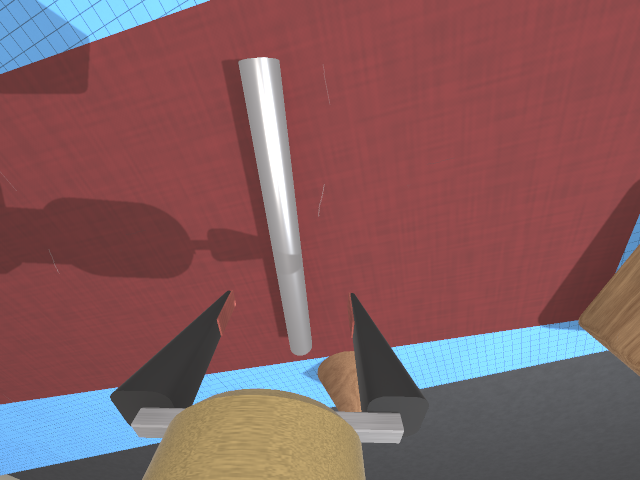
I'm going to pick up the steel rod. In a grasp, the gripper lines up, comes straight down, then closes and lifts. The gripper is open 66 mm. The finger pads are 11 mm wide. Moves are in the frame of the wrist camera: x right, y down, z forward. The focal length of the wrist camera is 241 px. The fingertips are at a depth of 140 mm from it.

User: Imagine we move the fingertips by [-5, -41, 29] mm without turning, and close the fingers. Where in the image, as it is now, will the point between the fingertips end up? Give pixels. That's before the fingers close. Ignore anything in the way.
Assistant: [288, 230]

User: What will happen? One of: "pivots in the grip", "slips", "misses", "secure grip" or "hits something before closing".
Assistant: secure grip

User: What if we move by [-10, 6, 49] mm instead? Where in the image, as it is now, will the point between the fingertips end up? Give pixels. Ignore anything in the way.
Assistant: [286, 290]

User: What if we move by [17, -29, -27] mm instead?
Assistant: [319, 249]

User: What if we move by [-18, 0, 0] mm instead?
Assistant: [259, 298]

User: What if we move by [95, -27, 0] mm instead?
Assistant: [453, 252]

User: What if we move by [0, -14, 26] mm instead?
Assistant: [295, 269]

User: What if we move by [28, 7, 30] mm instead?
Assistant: [336, 297]

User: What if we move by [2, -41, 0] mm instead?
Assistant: [295, 227]

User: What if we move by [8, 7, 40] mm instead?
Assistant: [307, 294]
